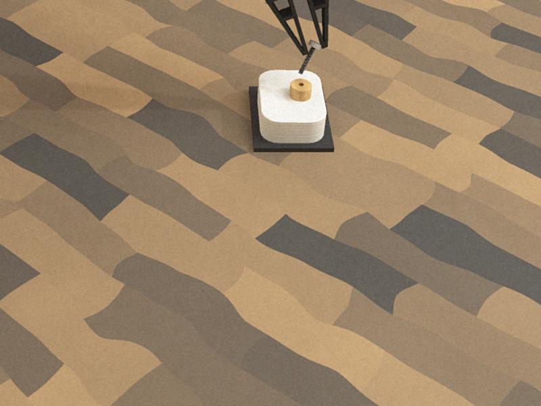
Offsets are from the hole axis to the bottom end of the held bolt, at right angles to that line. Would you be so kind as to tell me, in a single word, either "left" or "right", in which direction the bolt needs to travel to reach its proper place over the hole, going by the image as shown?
right
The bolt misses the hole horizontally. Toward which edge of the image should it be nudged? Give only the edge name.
right
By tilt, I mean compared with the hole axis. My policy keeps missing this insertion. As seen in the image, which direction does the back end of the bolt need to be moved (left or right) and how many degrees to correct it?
Left, 22 degrees
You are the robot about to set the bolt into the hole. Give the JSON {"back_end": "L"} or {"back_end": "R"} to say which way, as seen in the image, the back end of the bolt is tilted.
{"back_end": "R"}
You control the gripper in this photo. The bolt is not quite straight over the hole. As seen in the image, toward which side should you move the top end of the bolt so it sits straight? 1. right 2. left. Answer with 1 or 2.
2
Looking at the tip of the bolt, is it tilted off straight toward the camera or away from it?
Toward
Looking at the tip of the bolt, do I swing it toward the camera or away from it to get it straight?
Away
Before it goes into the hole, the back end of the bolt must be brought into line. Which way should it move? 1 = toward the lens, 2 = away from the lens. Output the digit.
1
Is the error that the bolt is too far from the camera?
Yes
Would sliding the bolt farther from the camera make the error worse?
Yes
